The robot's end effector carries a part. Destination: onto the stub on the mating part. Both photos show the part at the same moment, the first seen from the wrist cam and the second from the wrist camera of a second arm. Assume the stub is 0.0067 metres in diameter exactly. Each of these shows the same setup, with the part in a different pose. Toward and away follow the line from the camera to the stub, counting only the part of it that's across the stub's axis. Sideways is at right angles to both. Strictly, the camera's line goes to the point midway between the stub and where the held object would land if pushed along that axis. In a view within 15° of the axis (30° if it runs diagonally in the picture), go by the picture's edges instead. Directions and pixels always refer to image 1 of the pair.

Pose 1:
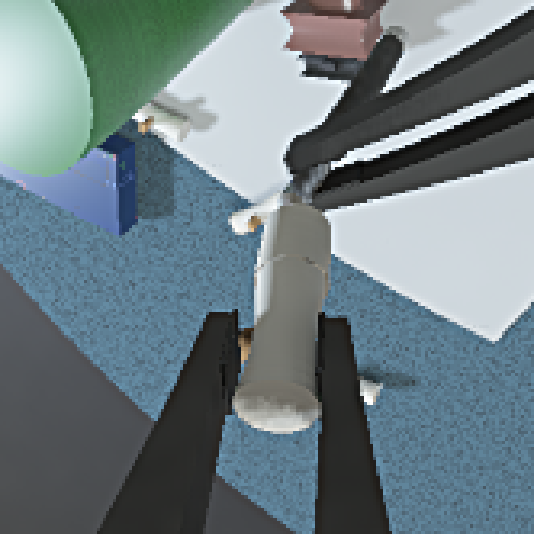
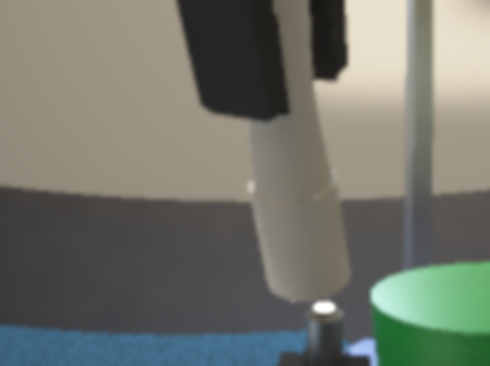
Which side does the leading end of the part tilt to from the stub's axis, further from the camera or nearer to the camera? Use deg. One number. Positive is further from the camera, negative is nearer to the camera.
+8
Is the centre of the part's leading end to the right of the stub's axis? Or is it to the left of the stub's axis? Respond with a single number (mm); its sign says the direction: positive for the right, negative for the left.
+4.2
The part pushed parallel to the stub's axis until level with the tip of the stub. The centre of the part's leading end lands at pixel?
(309, 211)

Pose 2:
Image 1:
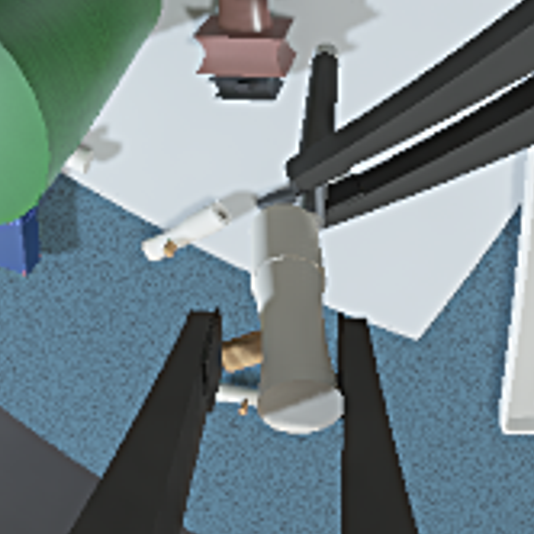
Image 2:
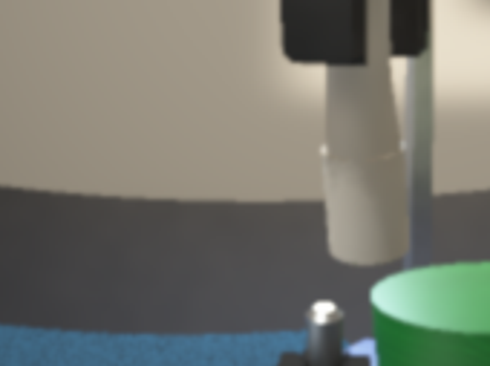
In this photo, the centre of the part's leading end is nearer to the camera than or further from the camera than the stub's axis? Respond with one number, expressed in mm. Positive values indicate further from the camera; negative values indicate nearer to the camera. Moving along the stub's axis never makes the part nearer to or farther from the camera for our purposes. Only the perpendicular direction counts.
-6.3
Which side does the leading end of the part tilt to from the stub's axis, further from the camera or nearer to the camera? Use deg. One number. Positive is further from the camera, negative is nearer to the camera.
+1
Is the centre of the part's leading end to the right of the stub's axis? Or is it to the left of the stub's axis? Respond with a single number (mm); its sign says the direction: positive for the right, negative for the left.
-5.5
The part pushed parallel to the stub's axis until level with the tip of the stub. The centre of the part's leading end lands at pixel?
(288, 202)

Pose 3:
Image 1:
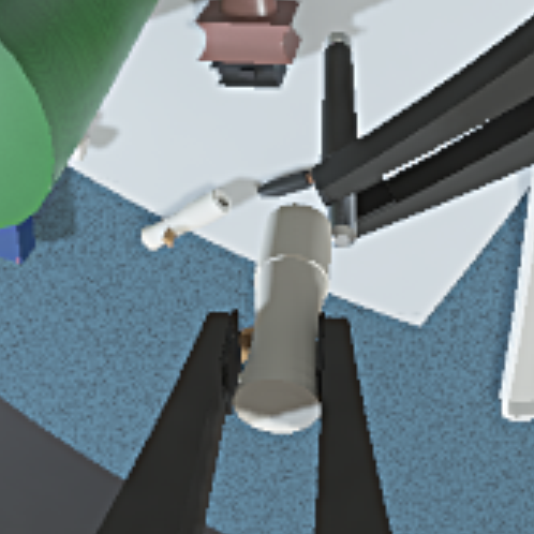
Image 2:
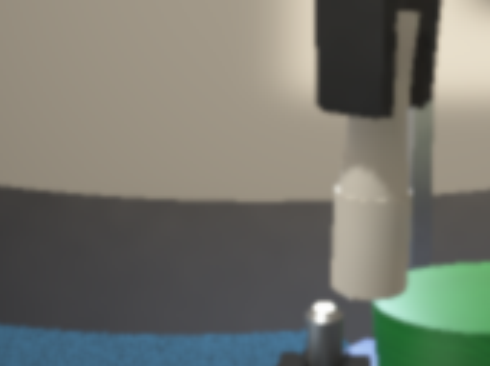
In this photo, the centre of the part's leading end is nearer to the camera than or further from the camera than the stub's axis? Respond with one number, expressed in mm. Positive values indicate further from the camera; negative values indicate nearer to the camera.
-4.2
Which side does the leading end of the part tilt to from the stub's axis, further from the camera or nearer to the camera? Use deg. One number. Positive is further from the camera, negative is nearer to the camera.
+3
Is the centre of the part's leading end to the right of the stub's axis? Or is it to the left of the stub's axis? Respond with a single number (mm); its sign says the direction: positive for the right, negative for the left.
-9.3
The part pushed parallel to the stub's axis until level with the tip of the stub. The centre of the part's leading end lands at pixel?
(298, 225)

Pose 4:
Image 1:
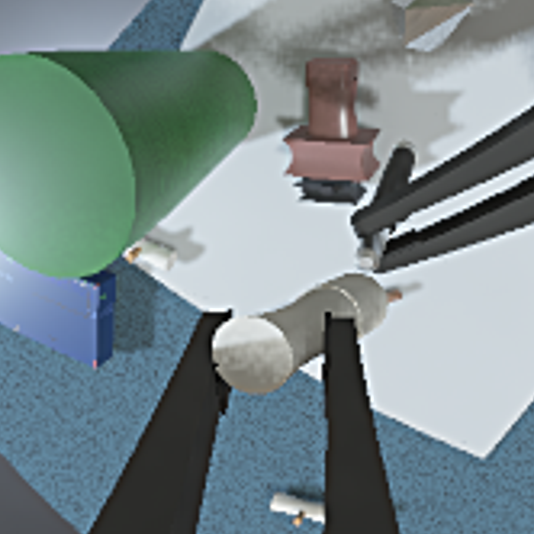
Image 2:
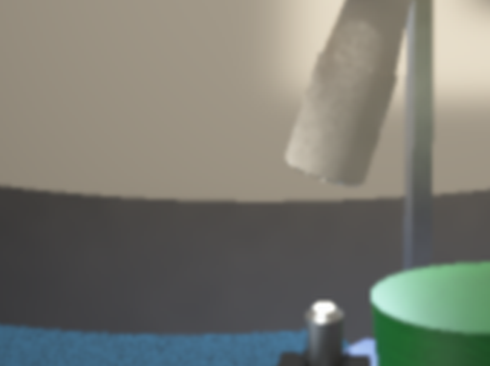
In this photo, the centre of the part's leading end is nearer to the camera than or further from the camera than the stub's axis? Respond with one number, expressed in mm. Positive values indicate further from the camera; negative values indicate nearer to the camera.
-1.7
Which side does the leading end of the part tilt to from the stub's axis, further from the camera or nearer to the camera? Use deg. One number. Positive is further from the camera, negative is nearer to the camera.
+12
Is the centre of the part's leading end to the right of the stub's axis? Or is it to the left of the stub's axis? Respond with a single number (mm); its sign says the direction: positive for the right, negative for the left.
+1.1
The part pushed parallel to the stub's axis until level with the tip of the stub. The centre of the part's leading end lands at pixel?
(372, 258)

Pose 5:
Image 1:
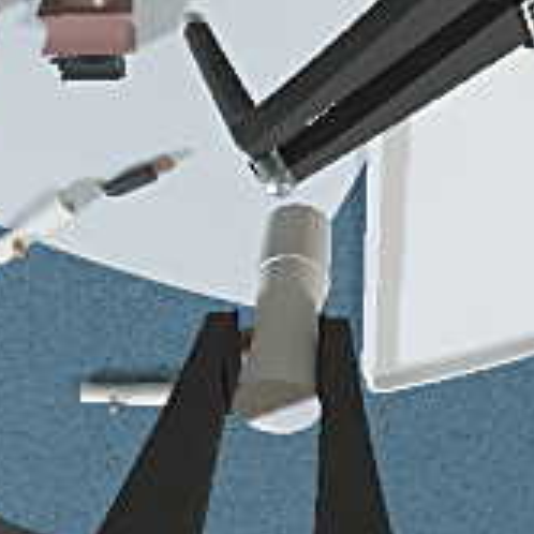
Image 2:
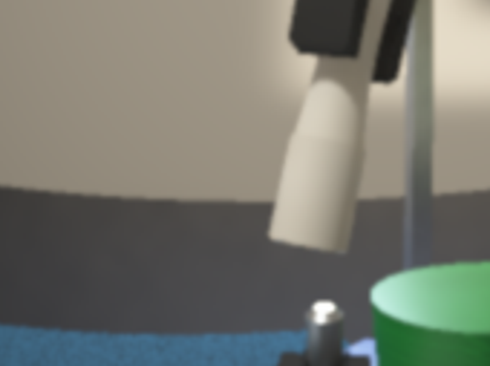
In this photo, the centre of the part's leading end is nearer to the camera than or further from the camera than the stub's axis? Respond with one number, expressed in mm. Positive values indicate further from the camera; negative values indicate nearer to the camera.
+3.0
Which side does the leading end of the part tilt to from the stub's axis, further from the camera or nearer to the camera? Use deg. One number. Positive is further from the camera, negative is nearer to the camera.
+10
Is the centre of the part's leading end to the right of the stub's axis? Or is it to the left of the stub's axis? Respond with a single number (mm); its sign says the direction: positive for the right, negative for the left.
-1.6
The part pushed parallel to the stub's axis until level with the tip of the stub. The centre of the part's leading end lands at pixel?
(282, 202)
